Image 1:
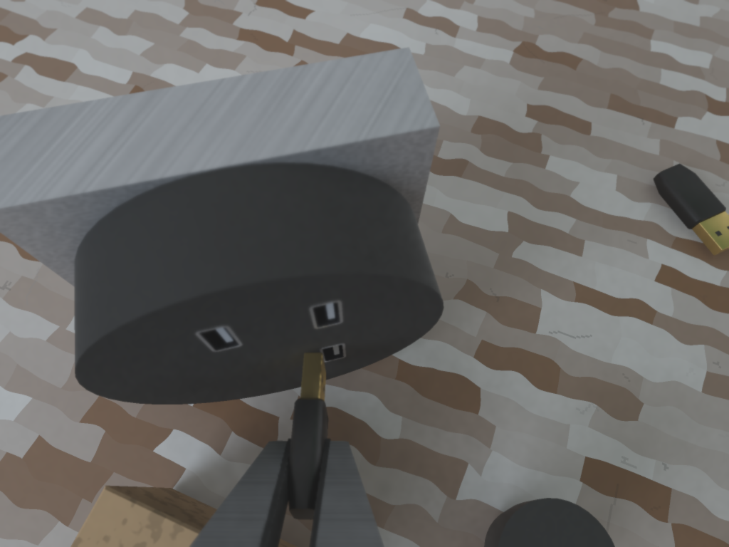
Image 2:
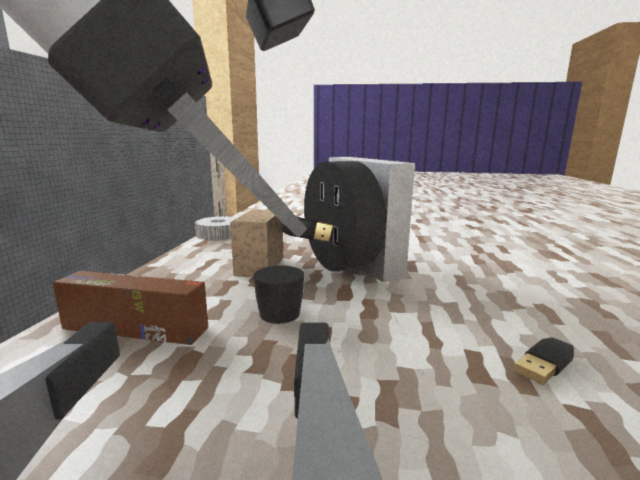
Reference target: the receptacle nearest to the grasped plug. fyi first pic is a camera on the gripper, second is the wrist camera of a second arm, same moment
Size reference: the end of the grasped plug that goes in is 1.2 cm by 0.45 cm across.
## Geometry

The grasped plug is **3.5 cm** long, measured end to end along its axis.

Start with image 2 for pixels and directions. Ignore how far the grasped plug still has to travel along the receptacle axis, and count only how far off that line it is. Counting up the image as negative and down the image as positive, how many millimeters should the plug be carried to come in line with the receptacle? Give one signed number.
+2.8 mm
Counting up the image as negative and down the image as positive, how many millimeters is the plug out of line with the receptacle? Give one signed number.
-2.8 mm
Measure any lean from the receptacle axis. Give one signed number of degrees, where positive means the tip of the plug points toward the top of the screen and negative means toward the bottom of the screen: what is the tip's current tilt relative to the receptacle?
-17
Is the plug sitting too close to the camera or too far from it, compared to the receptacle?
Too far
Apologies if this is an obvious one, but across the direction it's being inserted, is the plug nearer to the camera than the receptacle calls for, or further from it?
further
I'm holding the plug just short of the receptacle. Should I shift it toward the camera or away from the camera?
I should shift it toward the camera.
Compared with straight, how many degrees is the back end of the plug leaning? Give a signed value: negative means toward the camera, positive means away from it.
+10°
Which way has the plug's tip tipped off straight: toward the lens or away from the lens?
Toward the lens, by 10°.
